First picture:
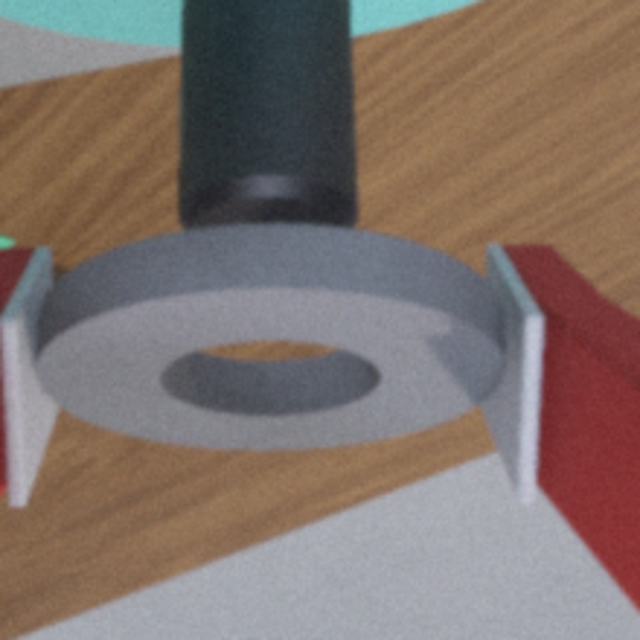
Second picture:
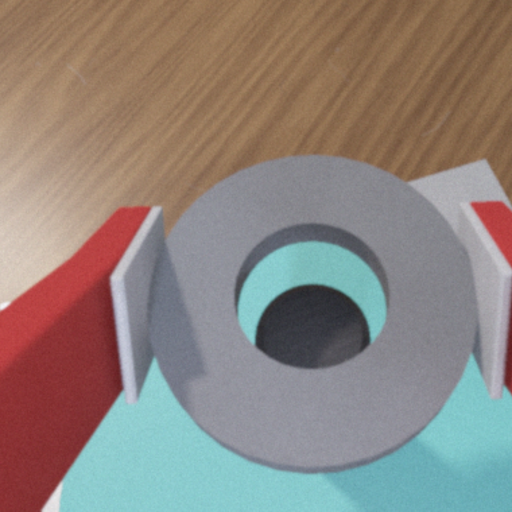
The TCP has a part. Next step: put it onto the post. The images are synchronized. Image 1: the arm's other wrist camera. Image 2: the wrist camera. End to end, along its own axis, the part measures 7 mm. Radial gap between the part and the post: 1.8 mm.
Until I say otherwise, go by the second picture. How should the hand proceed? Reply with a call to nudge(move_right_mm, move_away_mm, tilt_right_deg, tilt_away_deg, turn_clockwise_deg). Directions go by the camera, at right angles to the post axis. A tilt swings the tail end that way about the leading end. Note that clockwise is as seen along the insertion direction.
nudge(0.0, -0.9, 0, 0, 0)
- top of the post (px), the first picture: (268, 231)
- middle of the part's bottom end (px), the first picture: (269, 322)
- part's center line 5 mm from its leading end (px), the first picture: (270, 362)
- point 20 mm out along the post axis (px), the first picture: (270, 389)
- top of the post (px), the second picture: (312, 334)
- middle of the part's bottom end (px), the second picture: (312, 308)
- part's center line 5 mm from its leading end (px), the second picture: (311, 297)
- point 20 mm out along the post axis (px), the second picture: (312, 294)
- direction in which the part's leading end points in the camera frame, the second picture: [0.02, 0.51, 0.86]
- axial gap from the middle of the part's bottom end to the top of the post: 11 mm
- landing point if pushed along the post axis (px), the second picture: (312, 330)
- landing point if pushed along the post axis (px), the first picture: (268, 234)

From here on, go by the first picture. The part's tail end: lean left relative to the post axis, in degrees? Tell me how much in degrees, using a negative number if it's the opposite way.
0

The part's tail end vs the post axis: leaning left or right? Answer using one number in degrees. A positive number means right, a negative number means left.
0
